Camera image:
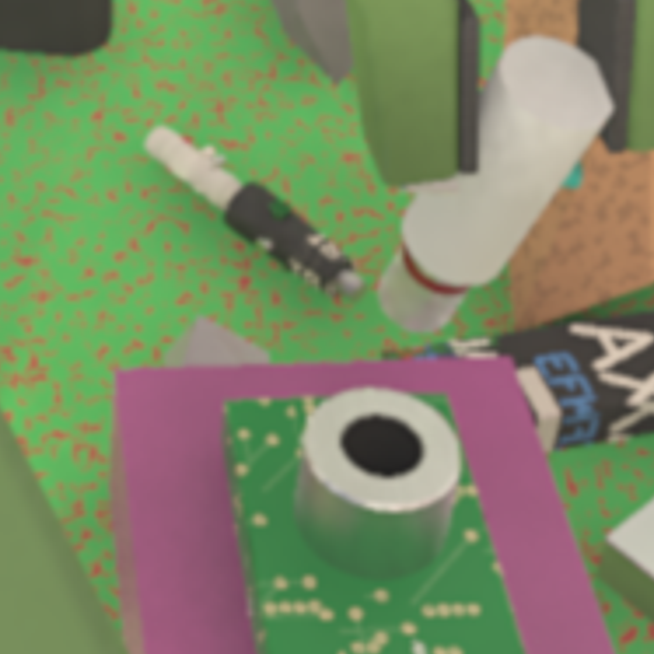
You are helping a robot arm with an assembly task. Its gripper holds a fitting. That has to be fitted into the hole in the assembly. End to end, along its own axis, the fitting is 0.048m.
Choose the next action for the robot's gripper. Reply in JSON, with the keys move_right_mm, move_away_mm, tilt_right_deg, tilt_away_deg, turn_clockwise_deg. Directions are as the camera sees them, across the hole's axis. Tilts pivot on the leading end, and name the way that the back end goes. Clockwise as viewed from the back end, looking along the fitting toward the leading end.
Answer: {"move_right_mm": -0.9, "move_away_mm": 2.0, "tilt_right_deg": -15, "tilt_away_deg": 9, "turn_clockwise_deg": 0}

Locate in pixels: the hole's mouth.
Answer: [382, 445]

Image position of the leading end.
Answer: [413, 301]

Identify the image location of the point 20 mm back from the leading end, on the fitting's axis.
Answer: [467, 218]

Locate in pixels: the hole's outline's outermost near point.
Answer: [377, 475]

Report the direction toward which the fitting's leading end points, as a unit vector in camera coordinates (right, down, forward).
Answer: [-0.22, 0.66, 0.72]

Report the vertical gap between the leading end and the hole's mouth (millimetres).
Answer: 31

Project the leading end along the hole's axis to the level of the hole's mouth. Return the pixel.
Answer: [386, 456]

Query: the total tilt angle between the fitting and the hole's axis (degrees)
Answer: 17.3
